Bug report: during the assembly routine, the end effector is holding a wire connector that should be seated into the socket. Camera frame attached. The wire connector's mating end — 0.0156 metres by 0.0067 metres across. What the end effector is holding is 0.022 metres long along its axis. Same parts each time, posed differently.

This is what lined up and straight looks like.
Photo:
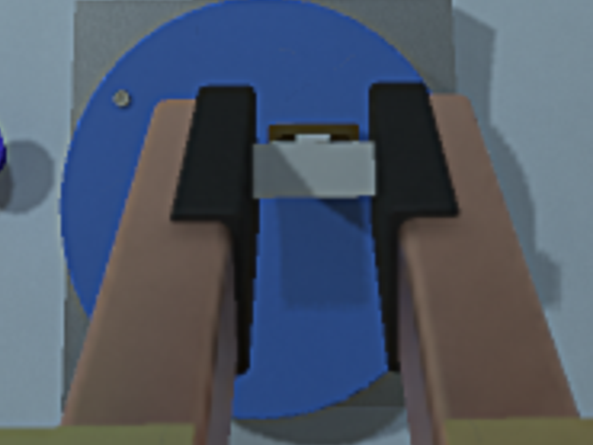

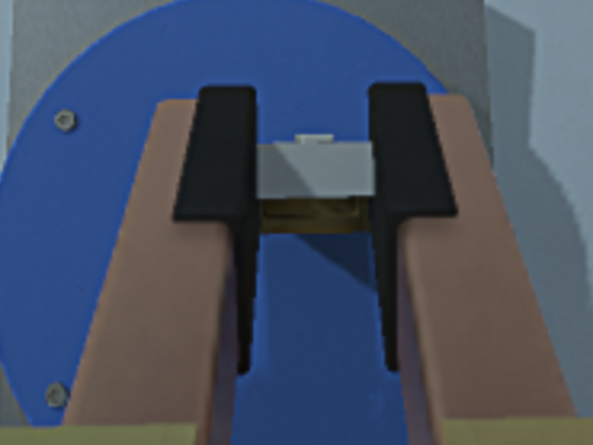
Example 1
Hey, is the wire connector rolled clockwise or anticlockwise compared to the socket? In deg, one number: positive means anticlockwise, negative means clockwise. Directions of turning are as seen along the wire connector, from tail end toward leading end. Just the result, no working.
0

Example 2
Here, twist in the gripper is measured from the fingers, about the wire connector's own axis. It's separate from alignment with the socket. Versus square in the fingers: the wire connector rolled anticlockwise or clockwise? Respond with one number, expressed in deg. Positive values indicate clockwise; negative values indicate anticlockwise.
0

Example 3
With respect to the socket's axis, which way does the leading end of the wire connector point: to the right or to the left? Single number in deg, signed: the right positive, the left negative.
-5

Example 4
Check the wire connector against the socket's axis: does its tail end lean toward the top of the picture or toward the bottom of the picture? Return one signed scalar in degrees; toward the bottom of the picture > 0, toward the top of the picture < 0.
0

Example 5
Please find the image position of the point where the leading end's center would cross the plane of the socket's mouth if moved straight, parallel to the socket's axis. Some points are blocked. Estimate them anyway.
x=305, y=161

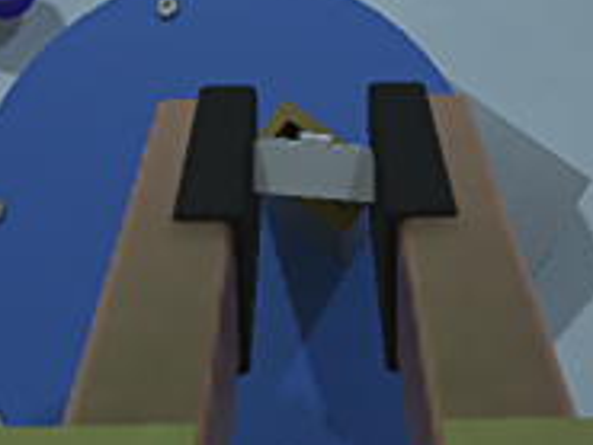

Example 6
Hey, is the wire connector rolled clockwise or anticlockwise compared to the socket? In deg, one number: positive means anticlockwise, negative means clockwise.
32

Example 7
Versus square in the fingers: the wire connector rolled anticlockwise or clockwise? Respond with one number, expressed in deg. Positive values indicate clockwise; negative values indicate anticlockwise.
6

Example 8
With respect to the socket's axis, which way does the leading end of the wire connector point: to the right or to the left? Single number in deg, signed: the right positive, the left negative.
-1

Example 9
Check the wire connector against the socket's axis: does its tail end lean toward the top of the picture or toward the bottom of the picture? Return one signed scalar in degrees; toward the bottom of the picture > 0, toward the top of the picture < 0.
14

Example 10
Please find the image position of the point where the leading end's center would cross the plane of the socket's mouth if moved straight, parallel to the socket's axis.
x=313, y=165

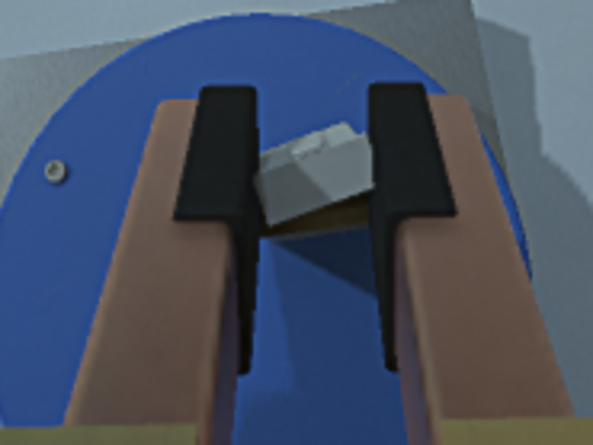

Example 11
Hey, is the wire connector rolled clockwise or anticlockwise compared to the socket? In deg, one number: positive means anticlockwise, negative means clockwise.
11

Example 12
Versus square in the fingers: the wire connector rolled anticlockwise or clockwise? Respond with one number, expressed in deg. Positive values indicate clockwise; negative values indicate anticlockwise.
-18

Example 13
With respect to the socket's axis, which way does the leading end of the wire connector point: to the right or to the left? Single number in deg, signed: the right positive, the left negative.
-5

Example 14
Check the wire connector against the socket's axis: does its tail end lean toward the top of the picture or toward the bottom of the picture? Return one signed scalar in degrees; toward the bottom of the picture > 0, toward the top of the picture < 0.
13

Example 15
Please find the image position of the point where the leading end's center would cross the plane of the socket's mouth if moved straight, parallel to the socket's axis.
x=308, y=157

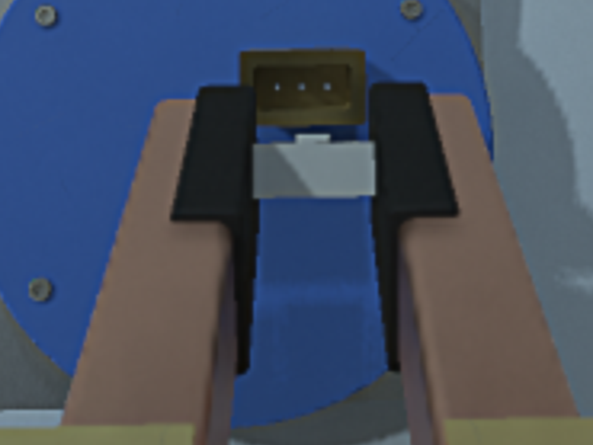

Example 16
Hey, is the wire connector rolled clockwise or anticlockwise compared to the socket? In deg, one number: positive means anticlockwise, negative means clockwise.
0

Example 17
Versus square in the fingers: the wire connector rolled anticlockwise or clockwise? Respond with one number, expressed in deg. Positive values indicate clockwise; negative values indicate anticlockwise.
0

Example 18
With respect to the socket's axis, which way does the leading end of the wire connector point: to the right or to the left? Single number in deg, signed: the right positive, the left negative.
2

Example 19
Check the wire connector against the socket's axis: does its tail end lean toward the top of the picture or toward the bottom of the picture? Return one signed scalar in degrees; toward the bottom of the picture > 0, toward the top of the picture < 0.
-5

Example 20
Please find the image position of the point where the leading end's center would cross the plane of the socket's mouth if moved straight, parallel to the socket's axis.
x=313, y=163

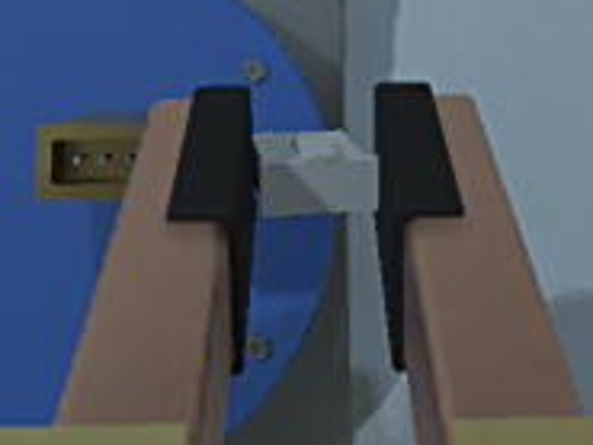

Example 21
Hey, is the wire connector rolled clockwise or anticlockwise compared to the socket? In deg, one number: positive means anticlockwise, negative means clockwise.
0

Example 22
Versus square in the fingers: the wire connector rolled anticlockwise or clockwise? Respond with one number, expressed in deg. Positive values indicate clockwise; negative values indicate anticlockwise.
1

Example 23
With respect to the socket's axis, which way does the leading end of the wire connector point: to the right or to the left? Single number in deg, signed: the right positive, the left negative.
-10

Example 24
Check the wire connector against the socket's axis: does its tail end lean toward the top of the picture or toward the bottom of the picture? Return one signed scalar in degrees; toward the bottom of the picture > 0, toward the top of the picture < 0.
7

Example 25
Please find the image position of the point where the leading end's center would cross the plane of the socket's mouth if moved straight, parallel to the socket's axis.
x=296, y=151

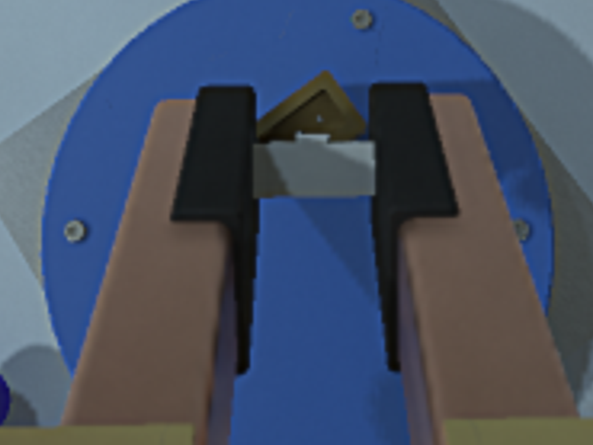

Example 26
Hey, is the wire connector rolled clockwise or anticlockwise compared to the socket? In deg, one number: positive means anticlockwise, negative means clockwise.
-35

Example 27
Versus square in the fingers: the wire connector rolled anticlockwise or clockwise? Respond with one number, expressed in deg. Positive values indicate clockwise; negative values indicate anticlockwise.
0

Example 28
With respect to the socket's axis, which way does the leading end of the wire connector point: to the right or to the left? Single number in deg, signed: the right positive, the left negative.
-3

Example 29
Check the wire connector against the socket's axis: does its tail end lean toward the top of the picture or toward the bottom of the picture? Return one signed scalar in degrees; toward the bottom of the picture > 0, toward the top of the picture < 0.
2

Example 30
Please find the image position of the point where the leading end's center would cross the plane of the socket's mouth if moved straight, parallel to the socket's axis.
x=317, y=163

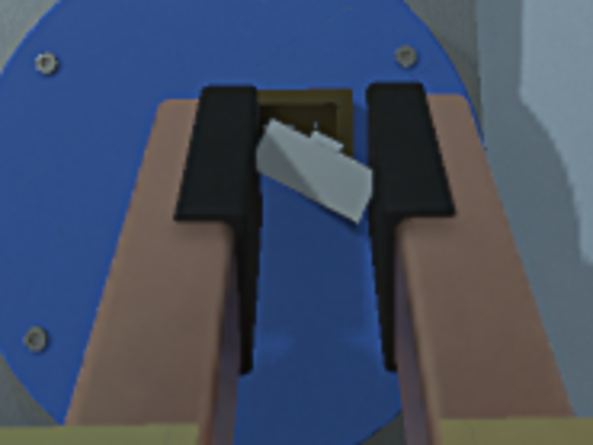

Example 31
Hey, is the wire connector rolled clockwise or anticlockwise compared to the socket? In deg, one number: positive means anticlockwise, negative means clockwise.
-27

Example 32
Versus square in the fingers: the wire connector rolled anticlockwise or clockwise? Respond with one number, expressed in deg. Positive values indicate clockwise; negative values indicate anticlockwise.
27

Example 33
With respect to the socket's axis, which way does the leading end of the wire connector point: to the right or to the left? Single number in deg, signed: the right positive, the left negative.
0

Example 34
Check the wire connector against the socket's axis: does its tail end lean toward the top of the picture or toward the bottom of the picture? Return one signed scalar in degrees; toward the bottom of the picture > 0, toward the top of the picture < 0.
0

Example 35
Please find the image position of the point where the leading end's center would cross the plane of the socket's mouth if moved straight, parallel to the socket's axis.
x=314, y=162
